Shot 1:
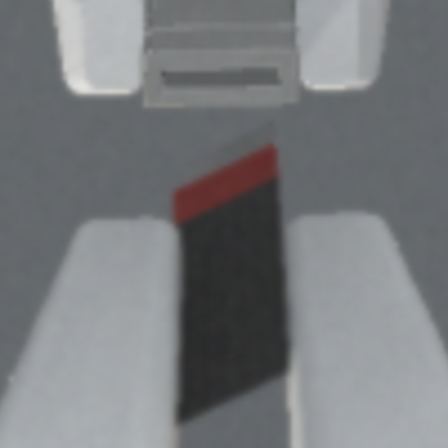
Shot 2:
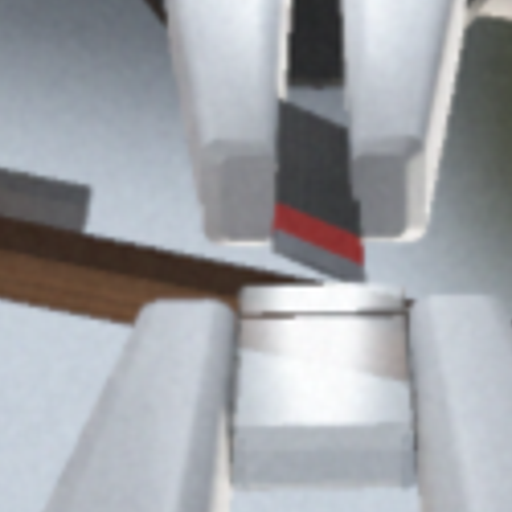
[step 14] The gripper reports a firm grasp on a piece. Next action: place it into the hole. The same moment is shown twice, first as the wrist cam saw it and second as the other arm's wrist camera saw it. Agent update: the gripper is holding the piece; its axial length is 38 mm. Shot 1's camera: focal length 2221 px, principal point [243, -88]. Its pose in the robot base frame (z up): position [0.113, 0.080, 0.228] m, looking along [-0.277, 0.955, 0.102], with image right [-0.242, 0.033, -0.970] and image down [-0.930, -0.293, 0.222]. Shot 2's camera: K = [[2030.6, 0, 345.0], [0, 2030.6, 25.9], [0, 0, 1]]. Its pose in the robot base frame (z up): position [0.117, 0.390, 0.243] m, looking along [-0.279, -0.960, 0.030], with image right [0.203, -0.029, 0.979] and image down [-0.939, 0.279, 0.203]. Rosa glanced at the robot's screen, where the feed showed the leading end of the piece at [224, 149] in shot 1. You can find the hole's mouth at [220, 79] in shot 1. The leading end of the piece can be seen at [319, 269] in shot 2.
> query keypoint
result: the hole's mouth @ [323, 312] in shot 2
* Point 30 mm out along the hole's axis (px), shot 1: [219, 238]
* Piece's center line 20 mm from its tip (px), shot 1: [227, 263]
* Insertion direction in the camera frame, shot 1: [-0.01, -0.28, 0.96]
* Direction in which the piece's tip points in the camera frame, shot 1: [-0.02, -0.28, 0.96]
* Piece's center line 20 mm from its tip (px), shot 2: [317, 181]
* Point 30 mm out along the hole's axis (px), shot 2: [322, 174]
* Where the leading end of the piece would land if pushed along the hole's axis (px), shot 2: [319, 328]
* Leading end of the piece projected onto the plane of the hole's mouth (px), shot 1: [224, 94]

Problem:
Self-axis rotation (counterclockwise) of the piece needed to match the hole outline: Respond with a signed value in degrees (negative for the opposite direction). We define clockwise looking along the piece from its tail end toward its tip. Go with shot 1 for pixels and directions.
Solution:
-26

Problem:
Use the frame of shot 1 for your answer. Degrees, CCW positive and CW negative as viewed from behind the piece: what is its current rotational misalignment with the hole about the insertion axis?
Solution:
26°

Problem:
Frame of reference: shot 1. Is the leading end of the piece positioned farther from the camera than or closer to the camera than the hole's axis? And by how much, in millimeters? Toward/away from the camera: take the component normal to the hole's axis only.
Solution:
1.3 mm farther

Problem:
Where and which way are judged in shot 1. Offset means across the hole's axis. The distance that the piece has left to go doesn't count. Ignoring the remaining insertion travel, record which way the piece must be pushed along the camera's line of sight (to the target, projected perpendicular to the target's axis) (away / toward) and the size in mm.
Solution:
Toward, 1.3 mm

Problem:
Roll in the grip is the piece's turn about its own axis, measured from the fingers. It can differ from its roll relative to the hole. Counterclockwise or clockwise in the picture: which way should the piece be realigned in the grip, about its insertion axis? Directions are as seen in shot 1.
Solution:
clockwise
